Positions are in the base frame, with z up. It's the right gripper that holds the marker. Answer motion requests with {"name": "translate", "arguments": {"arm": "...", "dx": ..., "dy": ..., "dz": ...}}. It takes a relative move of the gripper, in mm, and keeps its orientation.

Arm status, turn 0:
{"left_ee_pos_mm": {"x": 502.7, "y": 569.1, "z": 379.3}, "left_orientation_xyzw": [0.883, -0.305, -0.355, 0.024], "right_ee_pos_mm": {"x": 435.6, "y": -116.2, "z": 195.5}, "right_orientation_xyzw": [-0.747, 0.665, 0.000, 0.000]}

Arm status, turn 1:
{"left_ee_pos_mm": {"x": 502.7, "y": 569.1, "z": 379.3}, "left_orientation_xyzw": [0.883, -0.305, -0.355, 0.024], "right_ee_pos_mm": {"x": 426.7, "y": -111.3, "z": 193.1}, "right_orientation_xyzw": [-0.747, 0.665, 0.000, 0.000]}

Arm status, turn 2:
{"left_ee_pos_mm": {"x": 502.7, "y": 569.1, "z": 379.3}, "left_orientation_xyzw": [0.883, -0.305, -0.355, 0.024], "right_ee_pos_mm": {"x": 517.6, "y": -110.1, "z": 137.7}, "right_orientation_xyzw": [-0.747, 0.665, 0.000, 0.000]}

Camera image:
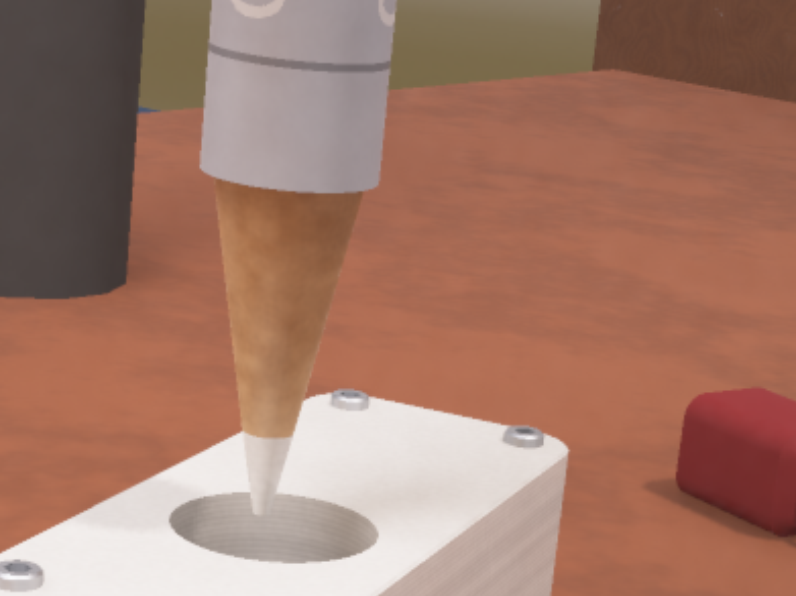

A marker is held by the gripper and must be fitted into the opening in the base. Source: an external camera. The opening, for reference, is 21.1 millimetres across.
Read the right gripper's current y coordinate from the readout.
-110.1
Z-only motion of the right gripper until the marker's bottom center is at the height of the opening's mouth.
{"name": "translate", "arguments": {"arm": "right", "dx": 0.0, "dy": 0.0, "dz": -1.3}}
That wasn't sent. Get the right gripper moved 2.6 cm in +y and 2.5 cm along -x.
{"name": "translate", "arguments": {"arm": "right", "dx": -25.0, "dy": 26.0, "dz": 0.0}}
